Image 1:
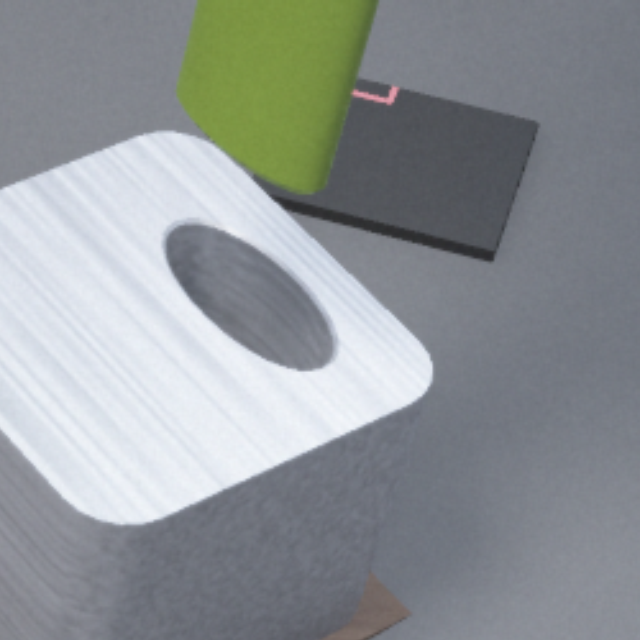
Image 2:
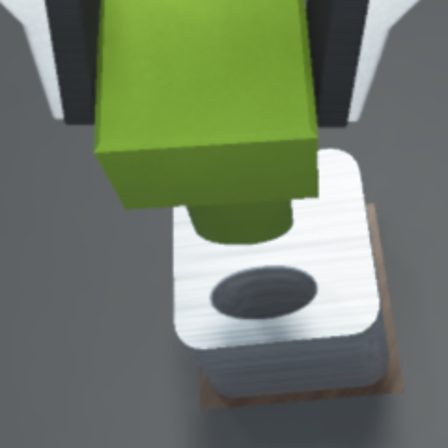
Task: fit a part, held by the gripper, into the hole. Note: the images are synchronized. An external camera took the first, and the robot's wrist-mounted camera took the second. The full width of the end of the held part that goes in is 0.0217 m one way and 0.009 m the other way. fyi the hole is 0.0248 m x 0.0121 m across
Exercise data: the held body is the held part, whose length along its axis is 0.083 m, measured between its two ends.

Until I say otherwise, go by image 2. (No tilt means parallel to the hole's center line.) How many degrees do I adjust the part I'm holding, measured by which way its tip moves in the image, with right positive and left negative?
3°
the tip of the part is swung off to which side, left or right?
left
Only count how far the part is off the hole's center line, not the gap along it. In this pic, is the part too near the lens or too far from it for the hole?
Too far
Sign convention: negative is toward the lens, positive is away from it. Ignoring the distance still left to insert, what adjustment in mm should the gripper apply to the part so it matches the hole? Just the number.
-5
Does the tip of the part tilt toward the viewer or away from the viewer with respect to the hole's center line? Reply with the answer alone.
Away
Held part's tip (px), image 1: (247, 144)
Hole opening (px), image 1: (249, 292)
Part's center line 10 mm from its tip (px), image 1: (270, 56)
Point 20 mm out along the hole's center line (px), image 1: (285, 149)
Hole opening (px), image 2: (263, 292)
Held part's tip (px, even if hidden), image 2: (244, 226)
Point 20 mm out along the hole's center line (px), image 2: (247, 256)
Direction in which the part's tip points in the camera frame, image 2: [0.13, 0.52, 0.84]
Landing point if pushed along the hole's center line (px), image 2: (261, 269)
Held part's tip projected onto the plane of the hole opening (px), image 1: (208, 310)
